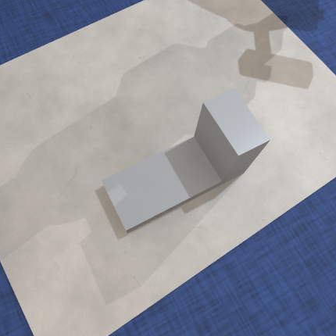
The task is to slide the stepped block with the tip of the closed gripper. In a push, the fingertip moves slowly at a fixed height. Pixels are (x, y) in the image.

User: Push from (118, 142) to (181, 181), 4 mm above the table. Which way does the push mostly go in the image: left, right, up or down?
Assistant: right

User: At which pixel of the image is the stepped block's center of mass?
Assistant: (198, 159)

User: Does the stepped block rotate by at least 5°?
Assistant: Yes
